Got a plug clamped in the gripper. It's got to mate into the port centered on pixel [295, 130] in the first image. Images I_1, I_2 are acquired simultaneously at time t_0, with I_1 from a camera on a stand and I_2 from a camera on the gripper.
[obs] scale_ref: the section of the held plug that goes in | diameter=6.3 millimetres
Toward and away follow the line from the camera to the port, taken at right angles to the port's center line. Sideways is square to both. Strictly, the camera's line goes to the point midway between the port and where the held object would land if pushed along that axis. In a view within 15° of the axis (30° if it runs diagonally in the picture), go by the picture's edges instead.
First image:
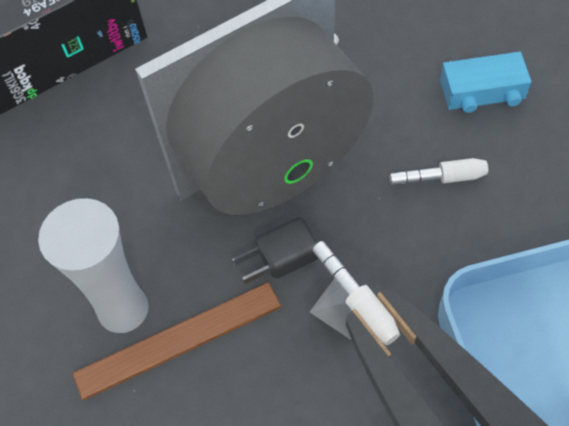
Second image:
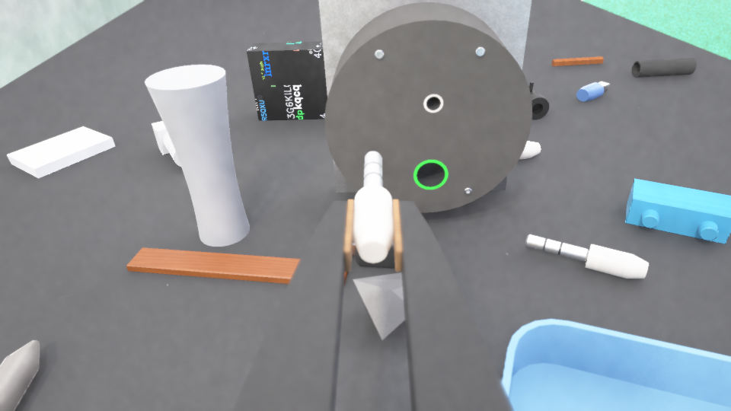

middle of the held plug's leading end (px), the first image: (317,244)
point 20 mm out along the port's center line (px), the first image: (318,158)
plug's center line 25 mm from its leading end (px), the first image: (349,285)
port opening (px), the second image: (433,103)
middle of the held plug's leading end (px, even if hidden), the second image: (373,157)
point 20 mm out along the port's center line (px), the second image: (437,120)
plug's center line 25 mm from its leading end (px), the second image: (373,193)
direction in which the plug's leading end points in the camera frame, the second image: [0.00, -0.55, 0.84]
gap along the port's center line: 59.5 mm
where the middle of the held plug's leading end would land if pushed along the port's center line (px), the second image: (376,99)
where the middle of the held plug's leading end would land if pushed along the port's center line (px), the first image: (249,154)

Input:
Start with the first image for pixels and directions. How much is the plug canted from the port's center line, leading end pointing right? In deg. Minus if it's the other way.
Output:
-1.5

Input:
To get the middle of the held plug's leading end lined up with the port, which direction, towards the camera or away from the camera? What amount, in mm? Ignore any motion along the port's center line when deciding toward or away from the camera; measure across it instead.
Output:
10.2 mm away

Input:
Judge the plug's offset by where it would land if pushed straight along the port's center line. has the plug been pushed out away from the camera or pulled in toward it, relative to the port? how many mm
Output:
pulled in toward the camera, 10.2 mm

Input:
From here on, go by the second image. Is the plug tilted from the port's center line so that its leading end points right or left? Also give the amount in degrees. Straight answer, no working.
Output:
1.5 degrees left

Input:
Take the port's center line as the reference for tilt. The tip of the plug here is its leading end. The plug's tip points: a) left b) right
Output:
a
